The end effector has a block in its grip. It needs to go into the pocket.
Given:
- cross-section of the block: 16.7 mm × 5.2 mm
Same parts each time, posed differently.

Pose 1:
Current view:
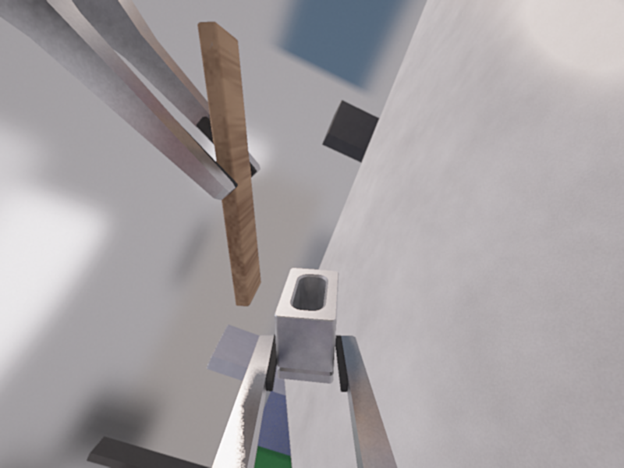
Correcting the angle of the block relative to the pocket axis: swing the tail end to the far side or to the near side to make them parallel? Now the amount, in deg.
Near side, 2.0°

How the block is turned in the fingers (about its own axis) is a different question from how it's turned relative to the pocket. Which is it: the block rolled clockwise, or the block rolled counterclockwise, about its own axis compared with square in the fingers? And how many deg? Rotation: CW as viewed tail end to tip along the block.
Counterclockwise, 1.0°

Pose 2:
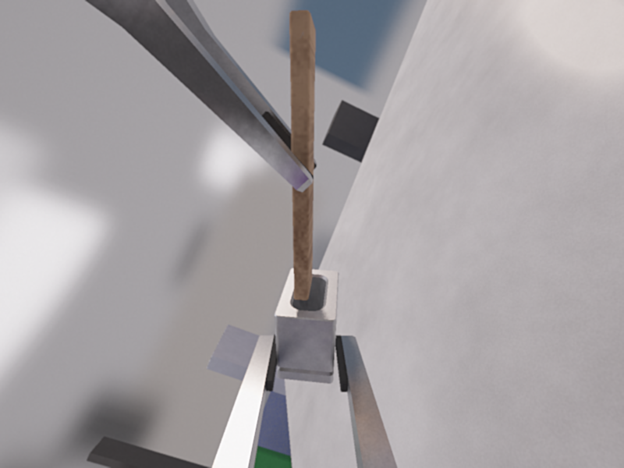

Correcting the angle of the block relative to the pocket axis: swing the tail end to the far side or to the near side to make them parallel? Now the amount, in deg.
Near side, 0.5°

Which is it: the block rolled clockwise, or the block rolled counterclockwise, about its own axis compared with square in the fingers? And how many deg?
Clockwise, 2.1°

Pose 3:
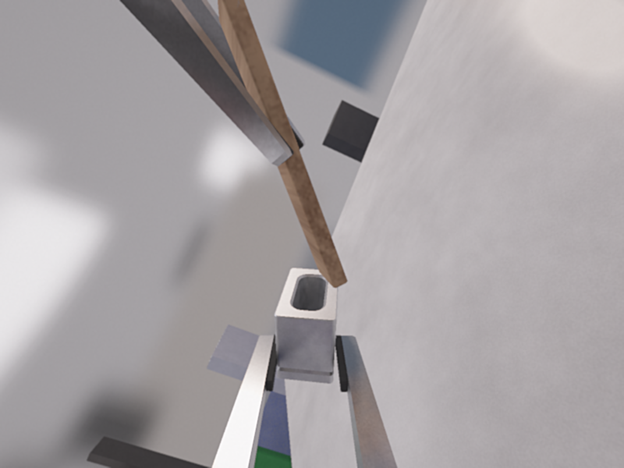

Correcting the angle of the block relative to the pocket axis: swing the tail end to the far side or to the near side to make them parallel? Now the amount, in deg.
Near side, 4.5°

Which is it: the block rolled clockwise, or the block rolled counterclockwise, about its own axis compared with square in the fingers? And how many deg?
Counterclockwise, 24.4°

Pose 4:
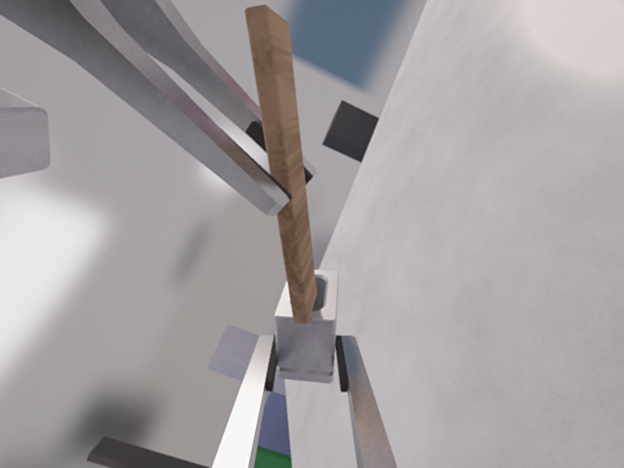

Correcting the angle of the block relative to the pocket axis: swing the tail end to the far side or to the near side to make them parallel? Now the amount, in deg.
Far side, 2.3°

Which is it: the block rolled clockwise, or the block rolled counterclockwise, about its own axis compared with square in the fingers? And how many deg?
Counterclockwise, 4.5°

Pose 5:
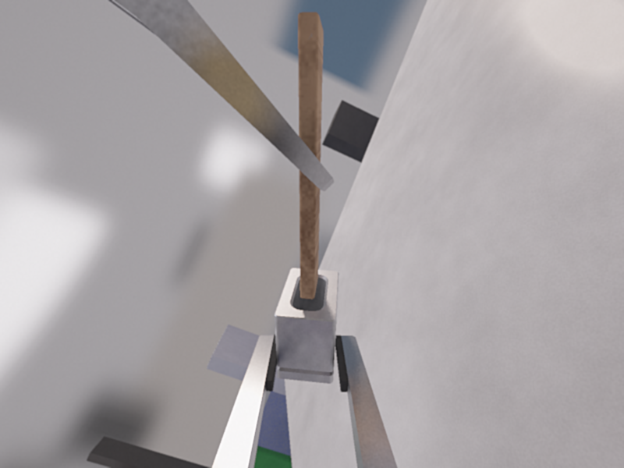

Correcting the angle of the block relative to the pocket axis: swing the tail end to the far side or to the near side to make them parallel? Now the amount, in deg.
Near side, 0.1°

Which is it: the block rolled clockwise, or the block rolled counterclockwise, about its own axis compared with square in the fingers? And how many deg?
Clockwise, 17.6°

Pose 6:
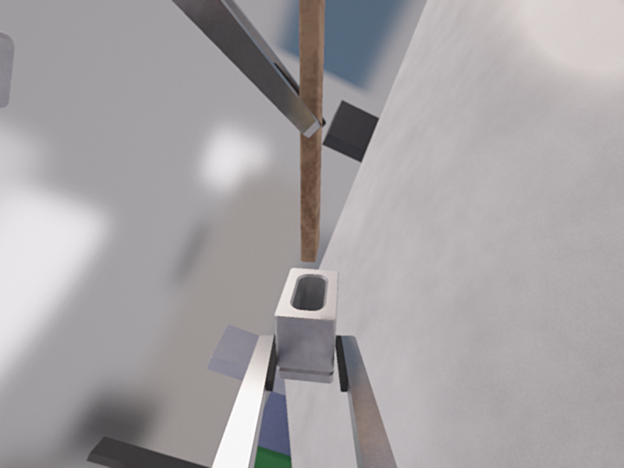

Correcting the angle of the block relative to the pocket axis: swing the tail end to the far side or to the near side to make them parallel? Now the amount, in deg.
0.0°

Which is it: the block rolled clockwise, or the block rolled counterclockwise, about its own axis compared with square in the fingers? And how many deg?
0.0°

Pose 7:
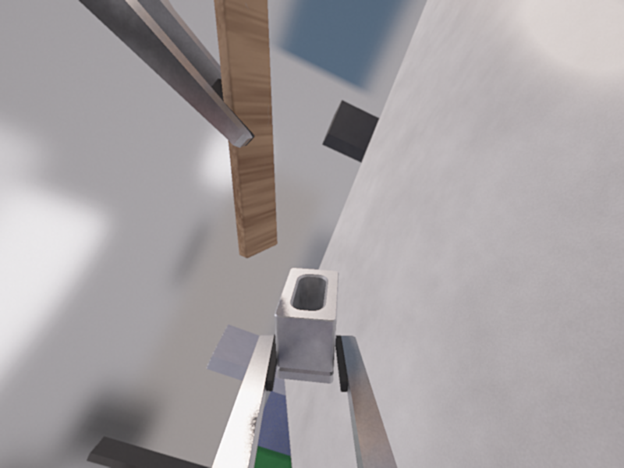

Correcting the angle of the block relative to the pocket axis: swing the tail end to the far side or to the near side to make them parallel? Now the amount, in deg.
0.0°

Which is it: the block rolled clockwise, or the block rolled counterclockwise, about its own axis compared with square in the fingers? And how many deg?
Clockwise, 31.3°

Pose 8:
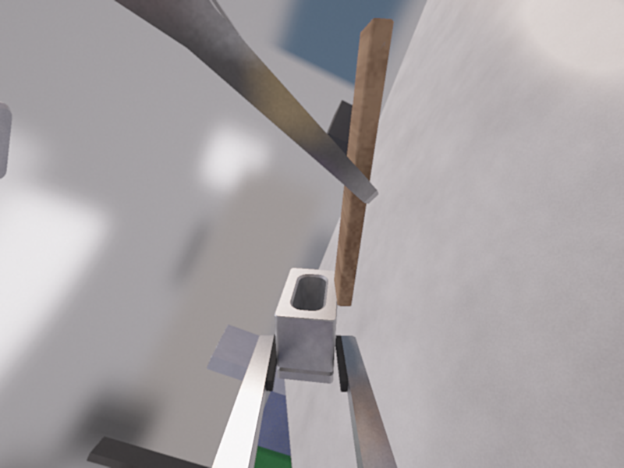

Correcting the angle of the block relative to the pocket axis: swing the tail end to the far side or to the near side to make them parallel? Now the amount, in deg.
Far side, 3.2°

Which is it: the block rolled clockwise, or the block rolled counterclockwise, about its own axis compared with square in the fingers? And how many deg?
Counterclockwise, 0.1°
